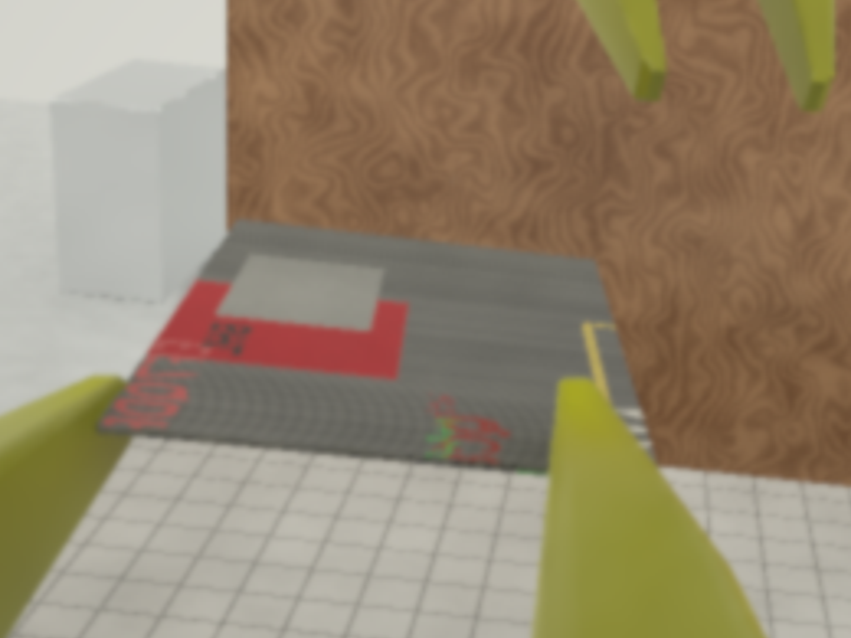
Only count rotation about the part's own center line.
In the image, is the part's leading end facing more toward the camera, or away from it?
away
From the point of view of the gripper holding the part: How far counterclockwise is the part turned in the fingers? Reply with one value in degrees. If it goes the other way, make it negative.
-7
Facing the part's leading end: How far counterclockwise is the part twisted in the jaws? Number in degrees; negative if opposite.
7
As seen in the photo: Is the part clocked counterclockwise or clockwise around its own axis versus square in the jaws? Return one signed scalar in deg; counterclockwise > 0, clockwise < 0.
-7
